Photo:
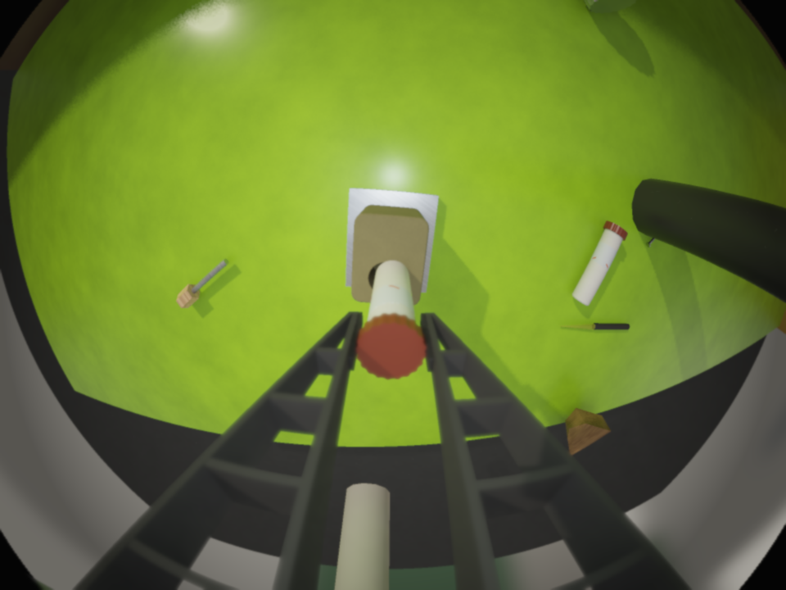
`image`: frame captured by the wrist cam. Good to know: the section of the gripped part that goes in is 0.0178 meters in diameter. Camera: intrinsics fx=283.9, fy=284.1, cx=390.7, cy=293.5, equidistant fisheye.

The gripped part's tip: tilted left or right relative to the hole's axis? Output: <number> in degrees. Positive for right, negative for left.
0
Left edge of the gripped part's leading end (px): [377, 275]
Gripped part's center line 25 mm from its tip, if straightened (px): [392, 294]
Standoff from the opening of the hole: 0.1 mm
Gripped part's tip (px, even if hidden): [392, 275]
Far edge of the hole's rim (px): [384, 294]

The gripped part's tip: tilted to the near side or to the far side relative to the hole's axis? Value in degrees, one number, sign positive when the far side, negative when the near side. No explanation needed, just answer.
0

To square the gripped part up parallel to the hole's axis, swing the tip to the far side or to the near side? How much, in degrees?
0°

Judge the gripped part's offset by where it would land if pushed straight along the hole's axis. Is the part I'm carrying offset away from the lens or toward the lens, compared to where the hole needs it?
It's offset toward the lens.

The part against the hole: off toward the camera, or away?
toward the camera
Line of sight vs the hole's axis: 21°
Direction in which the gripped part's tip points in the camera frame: [0.01, -0.40, 0.92]
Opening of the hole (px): [385, 278]
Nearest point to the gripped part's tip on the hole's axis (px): [385, 278]
